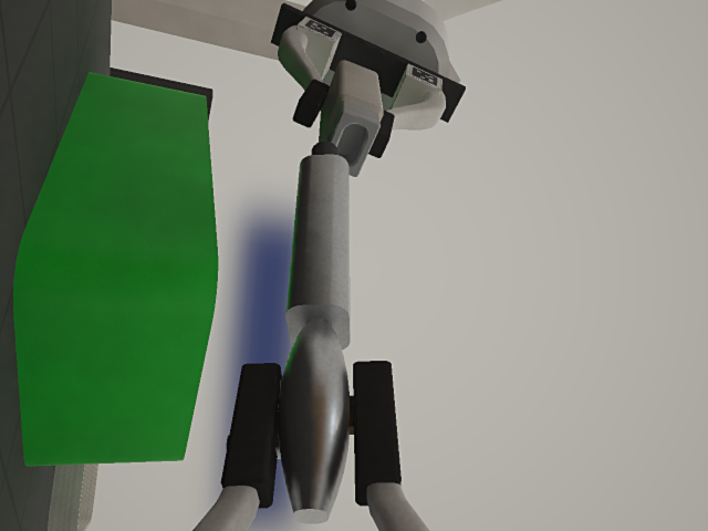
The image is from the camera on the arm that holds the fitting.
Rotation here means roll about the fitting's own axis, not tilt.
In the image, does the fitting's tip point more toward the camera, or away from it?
Away
